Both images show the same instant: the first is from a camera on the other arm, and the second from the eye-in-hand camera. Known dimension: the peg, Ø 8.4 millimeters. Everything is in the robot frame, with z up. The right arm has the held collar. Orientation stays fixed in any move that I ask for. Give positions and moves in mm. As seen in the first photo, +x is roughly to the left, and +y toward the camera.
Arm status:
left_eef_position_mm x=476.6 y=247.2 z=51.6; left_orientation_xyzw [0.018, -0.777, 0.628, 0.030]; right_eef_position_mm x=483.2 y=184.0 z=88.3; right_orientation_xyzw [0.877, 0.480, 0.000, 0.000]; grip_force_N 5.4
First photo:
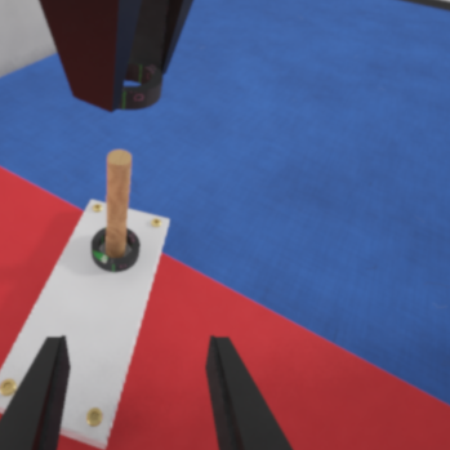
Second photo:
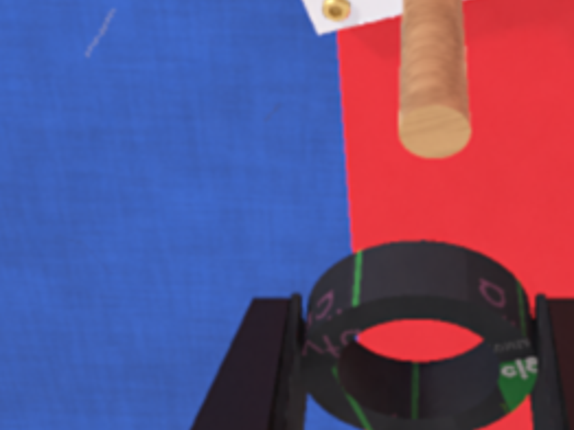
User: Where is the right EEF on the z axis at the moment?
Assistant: 88.3 mm
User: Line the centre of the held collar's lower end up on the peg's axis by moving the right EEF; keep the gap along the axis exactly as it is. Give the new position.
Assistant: x=484.2 y=185.6 z=88.3
